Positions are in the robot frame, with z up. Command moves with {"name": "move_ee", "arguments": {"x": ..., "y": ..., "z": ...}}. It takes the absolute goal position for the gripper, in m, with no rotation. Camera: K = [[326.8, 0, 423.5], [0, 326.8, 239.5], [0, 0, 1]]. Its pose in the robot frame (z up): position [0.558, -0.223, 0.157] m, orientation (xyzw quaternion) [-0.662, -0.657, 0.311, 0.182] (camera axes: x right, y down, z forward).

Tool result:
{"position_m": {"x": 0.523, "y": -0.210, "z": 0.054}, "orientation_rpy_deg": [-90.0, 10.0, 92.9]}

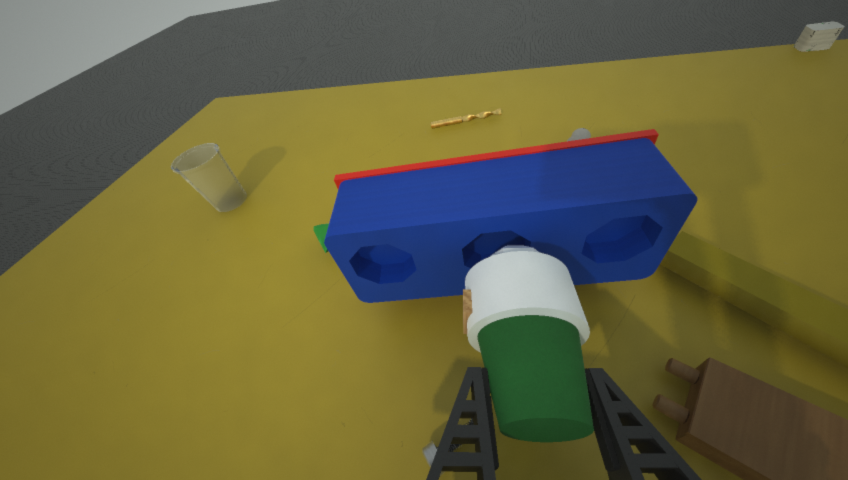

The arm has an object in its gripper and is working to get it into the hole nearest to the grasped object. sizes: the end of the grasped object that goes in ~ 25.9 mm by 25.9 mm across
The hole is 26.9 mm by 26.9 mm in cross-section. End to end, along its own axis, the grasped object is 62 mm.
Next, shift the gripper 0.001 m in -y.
{"name": "move_ee", "arguments": {"x": 0.523, "y": -0.211, "z": 0.054}}
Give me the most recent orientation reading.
[-90.0, 10.0, 92.9]
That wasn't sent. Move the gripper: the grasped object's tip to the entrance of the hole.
{"name": "move_ee", "arguments": {"x": 0.520, "y": -0.216, "z": 0.055}}
